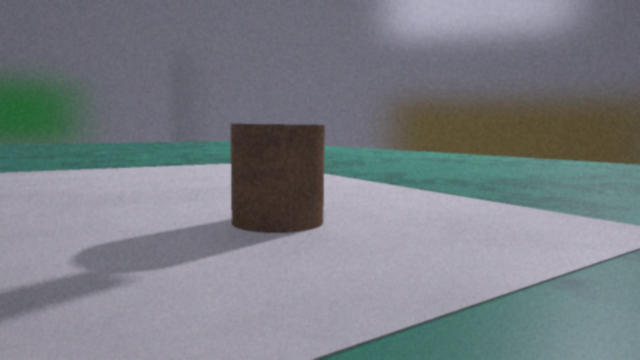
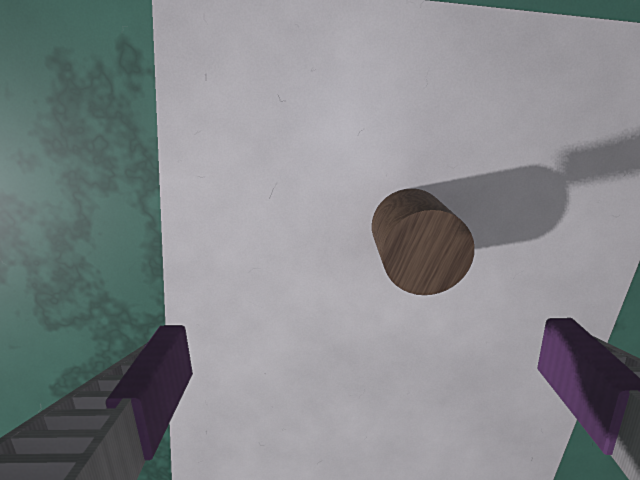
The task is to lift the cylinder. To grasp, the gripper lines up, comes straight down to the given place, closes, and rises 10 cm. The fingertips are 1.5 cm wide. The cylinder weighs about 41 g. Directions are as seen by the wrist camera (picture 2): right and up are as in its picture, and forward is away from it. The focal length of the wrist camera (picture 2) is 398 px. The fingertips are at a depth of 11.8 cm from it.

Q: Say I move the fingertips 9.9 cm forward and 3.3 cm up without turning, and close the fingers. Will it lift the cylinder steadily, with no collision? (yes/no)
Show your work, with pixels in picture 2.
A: Open fingertips: (248, 240) and (438, 236)
Their height above the table: 1.7 cm
Way in: a finger hits the cylinder at (458, 238).
Answer: no

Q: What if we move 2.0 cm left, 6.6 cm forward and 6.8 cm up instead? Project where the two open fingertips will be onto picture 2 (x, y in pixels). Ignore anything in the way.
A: (193, 165) and (418, 159)

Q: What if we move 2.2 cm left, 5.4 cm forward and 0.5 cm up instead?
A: (179, 304) and (419, 299)
